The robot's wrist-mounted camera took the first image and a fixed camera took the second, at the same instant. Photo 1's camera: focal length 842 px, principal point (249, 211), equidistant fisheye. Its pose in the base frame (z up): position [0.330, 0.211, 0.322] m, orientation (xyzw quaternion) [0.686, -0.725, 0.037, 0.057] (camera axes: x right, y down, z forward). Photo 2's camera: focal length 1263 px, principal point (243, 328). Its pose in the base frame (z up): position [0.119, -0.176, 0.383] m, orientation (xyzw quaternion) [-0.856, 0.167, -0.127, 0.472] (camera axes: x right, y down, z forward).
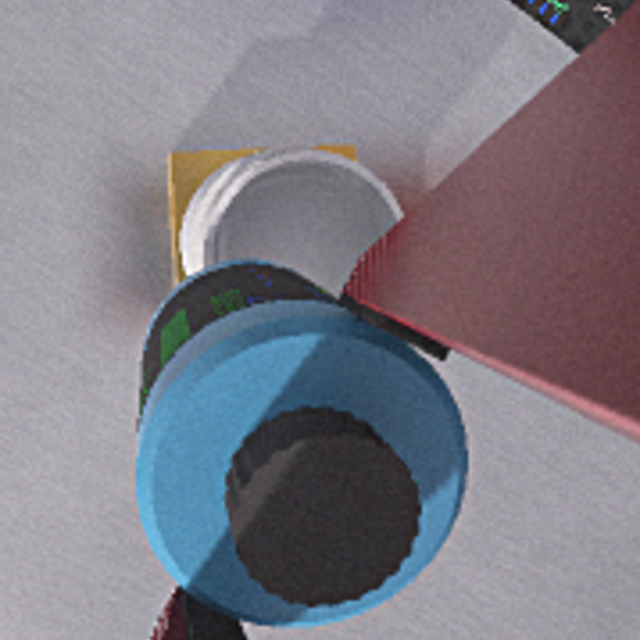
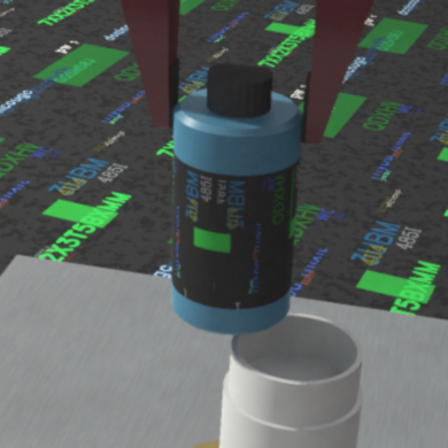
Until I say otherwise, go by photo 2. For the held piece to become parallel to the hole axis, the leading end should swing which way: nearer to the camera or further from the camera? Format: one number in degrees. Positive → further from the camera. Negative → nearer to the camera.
1

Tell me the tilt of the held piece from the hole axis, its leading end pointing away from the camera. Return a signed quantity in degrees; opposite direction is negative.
-1

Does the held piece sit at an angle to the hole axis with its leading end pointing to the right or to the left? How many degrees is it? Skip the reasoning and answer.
1° right

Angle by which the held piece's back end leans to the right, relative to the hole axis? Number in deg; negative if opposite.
-1

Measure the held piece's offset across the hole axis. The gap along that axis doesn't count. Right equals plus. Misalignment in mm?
-25.9 mm

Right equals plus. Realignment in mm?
25.9 mm

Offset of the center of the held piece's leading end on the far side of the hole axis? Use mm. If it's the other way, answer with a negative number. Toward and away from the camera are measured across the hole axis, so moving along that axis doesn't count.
6.6

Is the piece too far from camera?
Yes
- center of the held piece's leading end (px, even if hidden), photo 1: (244, 358)
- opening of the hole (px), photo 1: (309, 257)
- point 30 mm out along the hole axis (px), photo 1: (341, 269)
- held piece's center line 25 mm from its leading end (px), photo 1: (258, 386)
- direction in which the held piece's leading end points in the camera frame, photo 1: [-0.11, -0.04, 0.99]
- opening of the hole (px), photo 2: (297, 347)
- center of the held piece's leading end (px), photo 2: (230, 307)
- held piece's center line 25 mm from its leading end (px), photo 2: (232, 247)
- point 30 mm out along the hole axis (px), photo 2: (304, 276)
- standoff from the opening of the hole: 10.9 mm
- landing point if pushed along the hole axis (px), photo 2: (228, 332)
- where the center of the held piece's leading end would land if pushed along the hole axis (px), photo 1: (238, 349)
